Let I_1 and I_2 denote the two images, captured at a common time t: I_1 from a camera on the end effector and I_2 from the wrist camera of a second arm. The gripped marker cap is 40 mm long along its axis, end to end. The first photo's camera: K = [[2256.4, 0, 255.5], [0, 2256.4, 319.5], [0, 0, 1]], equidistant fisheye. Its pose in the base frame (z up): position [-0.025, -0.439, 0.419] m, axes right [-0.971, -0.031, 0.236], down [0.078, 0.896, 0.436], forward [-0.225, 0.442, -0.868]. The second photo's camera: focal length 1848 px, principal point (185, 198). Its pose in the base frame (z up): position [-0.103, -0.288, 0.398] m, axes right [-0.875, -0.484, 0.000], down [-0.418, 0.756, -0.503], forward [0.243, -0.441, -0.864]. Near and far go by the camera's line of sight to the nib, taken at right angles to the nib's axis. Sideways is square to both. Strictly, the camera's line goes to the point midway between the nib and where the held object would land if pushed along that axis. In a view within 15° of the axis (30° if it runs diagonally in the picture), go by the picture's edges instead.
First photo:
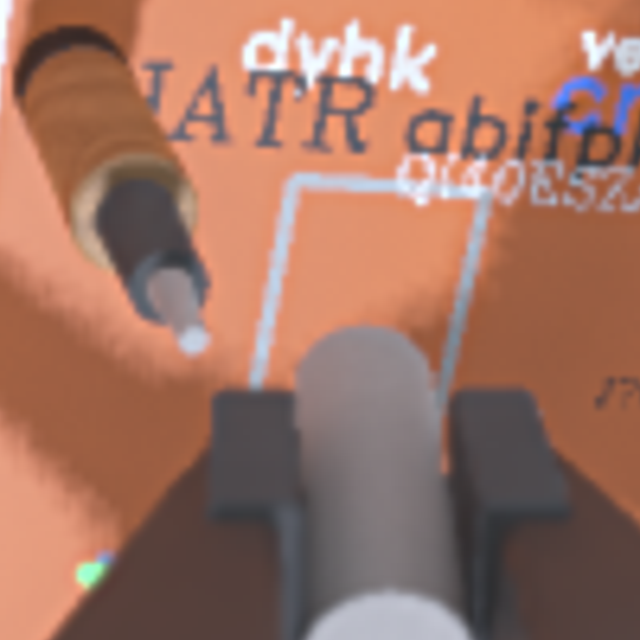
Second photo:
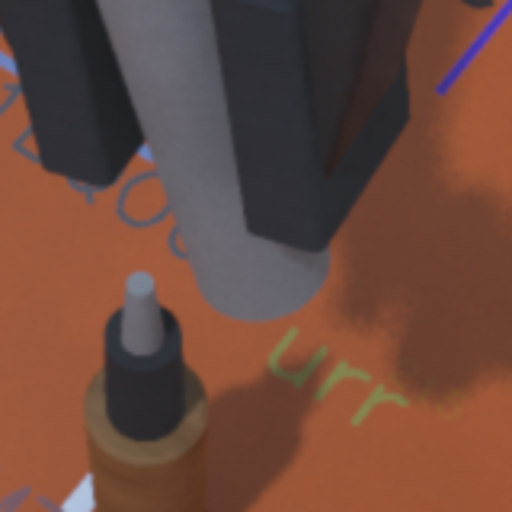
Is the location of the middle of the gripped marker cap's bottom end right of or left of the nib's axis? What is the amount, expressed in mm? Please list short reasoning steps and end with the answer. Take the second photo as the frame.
Leading end at (263, 265), nib at (140, 284)
Gap along the axis ≈ 12.1 mm
Pushed straight on, it lands at (258, 330)
Its miss has a component of 118.4 px right
Scale that way ≈ 11.35 px/mm
Offset = 118.4 / 11.35 = 10.4 mm
Answer: Right, 10.4 mm
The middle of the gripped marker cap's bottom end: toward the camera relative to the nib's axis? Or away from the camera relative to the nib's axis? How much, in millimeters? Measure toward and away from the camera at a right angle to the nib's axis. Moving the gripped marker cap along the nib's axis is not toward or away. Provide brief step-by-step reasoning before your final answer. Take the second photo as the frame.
The second photo: leading end at (263, 265), nib at (140, 284)
The first photo: leading end at (362, 385), nib at (194, 340)
Let g be the gap along the axis, d the offset away from the second photo's camera, and s the offset to the right in the second photo
s ≈ 10.4 mm
In the second photo it looks 1.0 mm out along the axis: 0.46 g + 0.88 d - 0.06 s = 1.0
In the first photo it looks 9.1 mm out along the axis: 0.49 g - 0.87 d - 0.07 s = 9.1
Solving: g = 12.1 mm, d = -4.5 mm
Answer: Toward, 4.5 mm
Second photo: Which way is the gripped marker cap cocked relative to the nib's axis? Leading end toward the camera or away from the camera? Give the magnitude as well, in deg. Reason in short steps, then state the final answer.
Leading end at (263, 265)
30 mm back along its center line: (189, 20)
If it were straight, that would be at (279, 57)
The difference has a component of 43.1 px away from the camera
At about 11.98 px/mm, that's 43.1 / 11.98 = 3.6 mm
Its tail end leans asin(3.6 / 30) = 7° that way, so its leading end points toward the camera
Answer: Toward, 7°
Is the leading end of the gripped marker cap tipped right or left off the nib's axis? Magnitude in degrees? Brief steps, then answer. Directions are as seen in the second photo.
Leading end at (263, 265)
30 mm back along its center line: (189, 20)
If it were straight, that would be at (279, 57)
The difference has a component of 89.5 px left
At about 14.6 px/mm, that's 89.5 / 14.6 = 6.1 mm
Its tail end leans asin(6.1 / 30) = 12° that way, so its leading end points right
Answer: Right, 12°
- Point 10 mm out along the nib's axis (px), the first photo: (220, 395)
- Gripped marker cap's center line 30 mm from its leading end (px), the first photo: (380, 583)
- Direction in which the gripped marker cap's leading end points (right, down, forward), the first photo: [0.00, -0.43, 0.90]
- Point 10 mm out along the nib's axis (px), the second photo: (137, 228)
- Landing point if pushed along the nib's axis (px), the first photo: (323, 320)
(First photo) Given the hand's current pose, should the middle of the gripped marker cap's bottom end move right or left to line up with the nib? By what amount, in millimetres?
Left, 10.5 mm
